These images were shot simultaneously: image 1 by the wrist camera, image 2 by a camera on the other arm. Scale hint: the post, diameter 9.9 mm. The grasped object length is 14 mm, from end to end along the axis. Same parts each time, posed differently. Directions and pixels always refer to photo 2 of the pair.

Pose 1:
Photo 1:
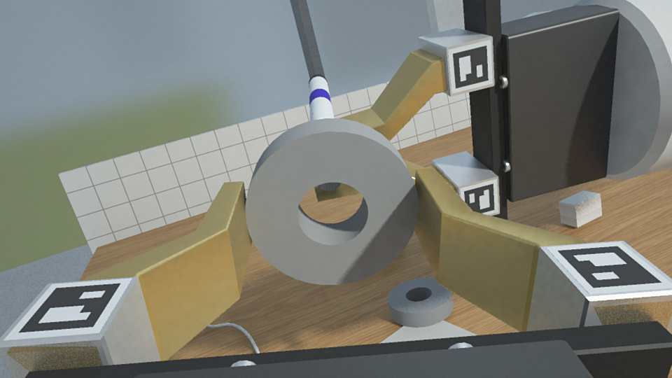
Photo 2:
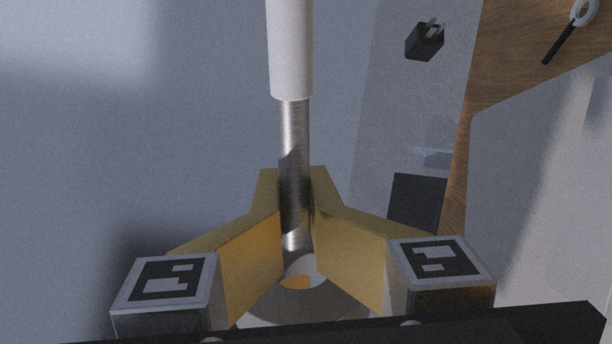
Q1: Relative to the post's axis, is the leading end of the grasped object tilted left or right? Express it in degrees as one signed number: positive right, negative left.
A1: 0.2
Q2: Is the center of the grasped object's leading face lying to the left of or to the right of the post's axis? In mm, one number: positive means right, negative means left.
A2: 1.4
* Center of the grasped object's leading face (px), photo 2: (300, 267)
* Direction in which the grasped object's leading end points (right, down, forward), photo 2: [-0.01, -0.88, -0.48]

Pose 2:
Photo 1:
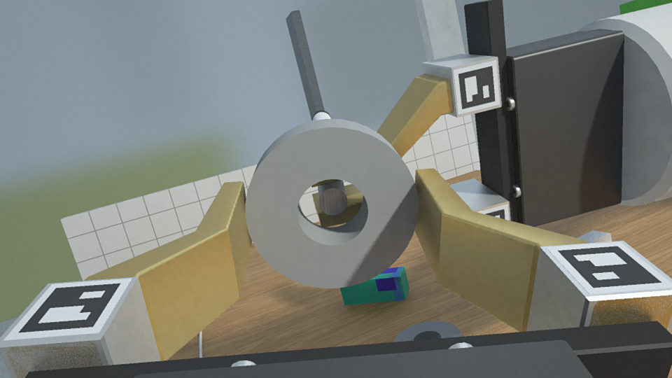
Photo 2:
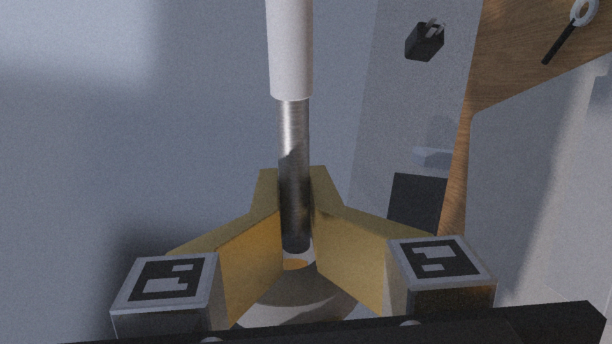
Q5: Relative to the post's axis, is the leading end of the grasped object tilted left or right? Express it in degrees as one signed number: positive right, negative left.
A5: -0.2
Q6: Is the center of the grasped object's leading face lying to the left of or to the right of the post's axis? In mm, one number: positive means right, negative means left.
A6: -2.4
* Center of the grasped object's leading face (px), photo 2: (289, 248)
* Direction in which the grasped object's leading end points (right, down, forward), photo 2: [-0.02, -0.88, -0.48]

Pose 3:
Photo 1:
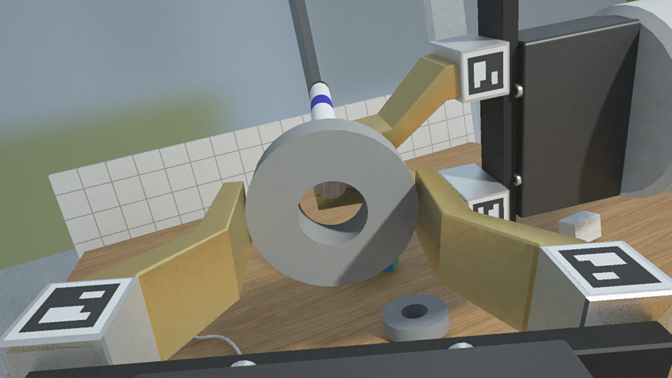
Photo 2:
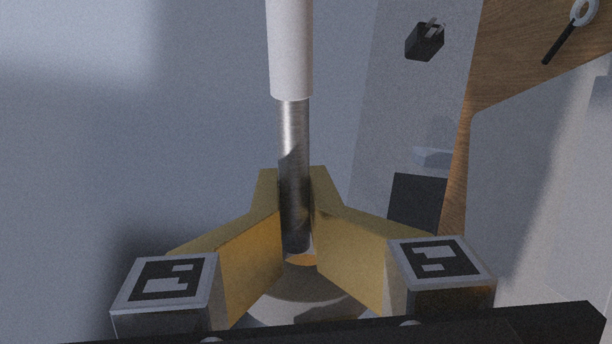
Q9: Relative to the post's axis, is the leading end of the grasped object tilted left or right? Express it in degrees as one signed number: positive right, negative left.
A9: 1.0
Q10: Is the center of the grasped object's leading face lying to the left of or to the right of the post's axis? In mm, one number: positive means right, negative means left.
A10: 3.5
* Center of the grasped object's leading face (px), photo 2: (305, 244)
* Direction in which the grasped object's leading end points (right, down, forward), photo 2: [0.01, -0.87, -0.49]

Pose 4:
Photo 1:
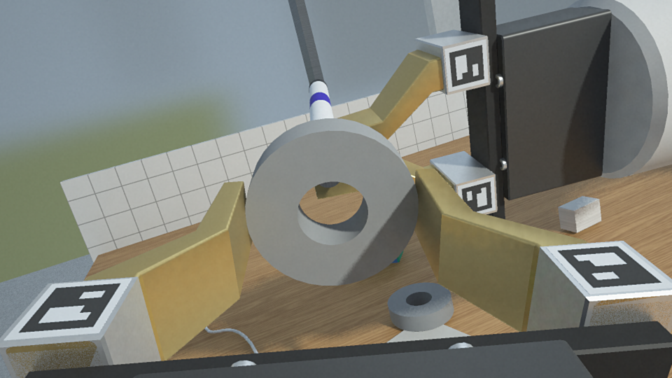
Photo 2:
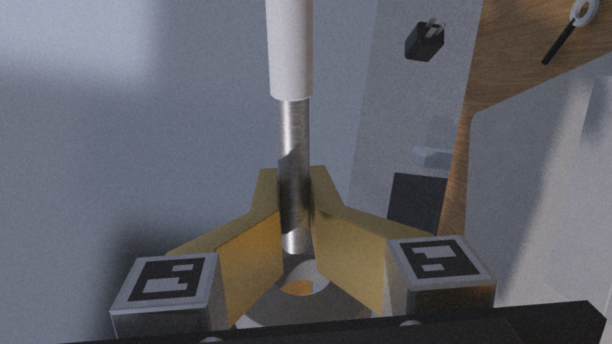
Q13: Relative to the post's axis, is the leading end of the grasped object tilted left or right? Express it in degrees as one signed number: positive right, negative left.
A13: 0.0
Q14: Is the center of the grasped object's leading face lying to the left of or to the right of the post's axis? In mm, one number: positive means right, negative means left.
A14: 1.8
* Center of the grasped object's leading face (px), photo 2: (301, 273)
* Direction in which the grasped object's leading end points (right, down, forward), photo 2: [-0.01, -0.88, -0.48]
